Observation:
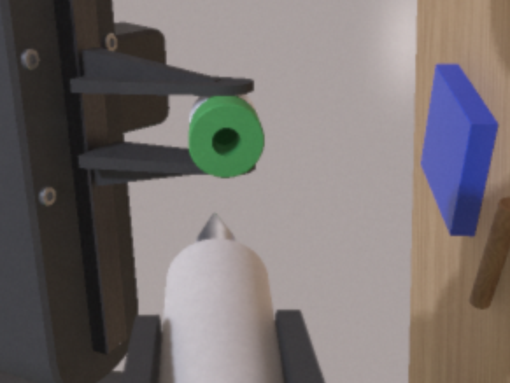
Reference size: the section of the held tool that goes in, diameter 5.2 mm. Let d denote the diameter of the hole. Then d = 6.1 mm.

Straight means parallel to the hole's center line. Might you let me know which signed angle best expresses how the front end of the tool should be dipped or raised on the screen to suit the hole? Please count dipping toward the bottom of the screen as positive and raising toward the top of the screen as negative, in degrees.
+9°

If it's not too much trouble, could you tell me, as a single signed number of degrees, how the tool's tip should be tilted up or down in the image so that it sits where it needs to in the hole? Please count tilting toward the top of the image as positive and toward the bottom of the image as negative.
-9°

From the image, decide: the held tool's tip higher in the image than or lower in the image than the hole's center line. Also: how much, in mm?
Higher, 2.6 mm

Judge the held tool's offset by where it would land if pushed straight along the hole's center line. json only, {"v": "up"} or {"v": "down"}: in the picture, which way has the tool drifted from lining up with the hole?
{"v": "up"}
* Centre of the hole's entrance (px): (226, 142)
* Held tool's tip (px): (214, 215)
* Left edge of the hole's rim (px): (211, 141)
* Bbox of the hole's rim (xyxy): [211, 127, 241, 156]
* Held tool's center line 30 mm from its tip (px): (219, 358)

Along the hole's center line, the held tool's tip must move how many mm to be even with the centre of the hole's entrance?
Can't tell exactly from nearly end-on: about 42 to 58 mm. A look from the side would help.
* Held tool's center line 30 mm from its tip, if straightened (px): (220, 318)
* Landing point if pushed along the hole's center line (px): (210, 129)
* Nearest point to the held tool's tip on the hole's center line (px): (239, 233)
